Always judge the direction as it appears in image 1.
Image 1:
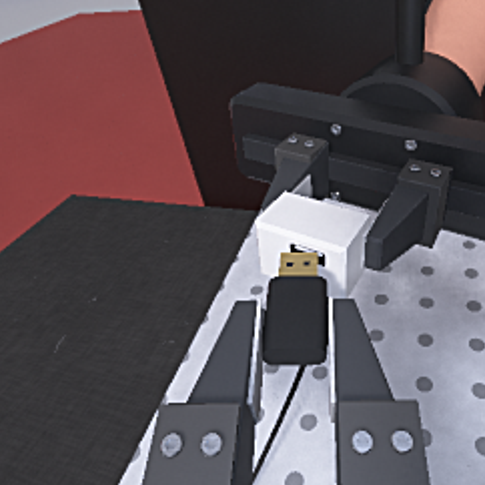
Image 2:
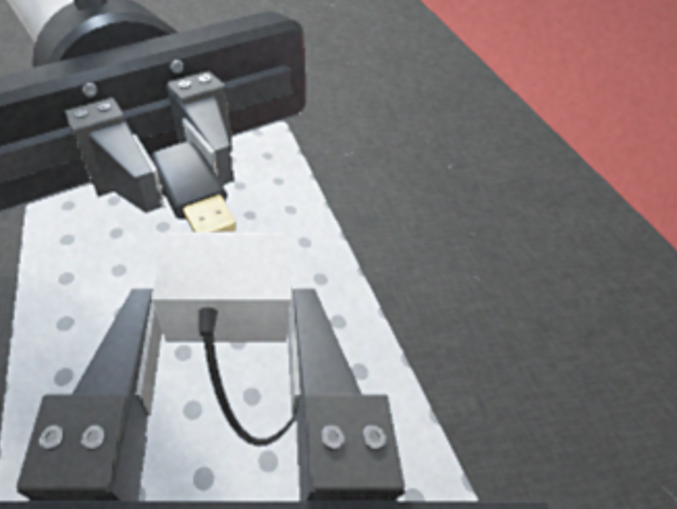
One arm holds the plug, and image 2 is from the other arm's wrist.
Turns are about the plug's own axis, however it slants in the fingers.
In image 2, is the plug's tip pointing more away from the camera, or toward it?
toward
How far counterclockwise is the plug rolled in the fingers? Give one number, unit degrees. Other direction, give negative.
0
